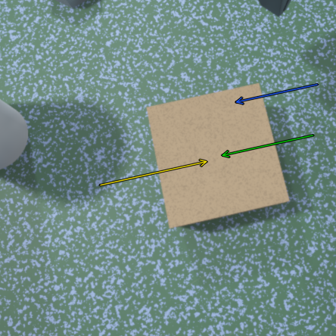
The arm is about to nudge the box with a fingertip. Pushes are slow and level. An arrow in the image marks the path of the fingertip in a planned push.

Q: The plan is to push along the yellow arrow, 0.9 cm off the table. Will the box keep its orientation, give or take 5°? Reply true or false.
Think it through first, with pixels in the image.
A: The push goes from (100, 185) to (206, 161).
In the image, it goes mostly right.
The center of mass is at (217, 158).
The push's line passes through the center of mass.
Pushing right, through the center of mass, slides it with almost no turn.
Answer: true
